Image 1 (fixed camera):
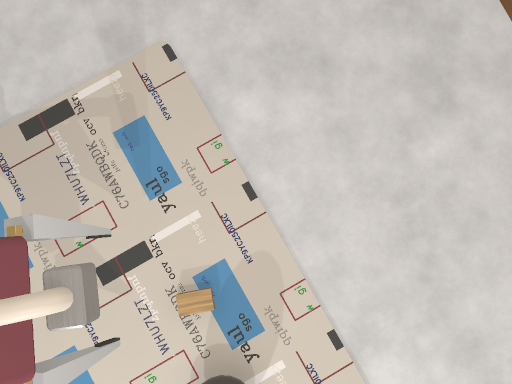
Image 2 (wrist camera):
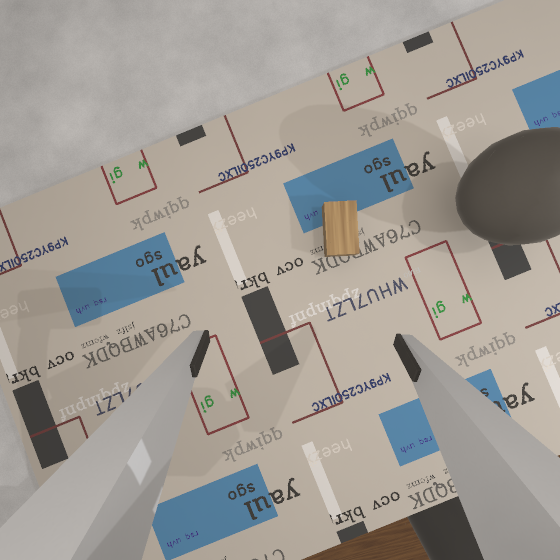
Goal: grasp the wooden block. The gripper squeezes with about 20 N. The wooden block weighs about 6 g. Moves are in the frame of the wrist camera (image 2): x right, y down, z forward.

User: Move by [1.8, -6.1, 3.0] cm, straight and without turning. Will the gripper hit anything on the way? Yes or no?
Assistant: No

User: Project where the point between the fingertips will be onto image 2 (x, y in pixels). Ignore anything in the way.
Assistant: [326, 228]

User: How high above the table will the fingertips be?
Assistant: 3.1 cm
